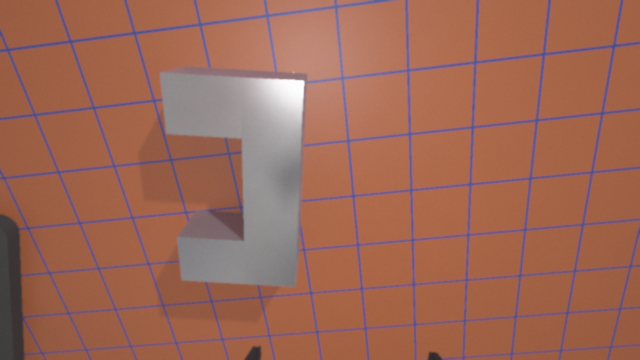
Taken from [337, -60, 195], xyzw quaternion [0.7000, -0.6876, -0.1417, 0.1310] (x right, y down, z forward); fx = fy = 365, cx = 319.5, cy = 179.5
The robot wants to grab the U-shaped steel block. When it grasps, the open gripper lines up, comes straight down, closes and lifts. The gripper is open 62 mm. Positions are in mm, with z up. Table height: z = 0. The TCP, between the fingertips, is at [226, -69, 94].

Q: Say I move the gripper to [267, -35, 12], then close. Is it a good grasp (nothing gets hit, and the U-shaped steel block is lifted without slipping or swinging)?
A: Yes.

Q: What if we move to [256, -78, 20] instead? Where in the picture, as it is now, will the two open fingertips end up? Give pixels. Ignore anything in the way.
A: [299, 195] and [416, 199]

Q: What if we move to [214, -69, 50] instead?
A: [277, 297] and [402, 301]
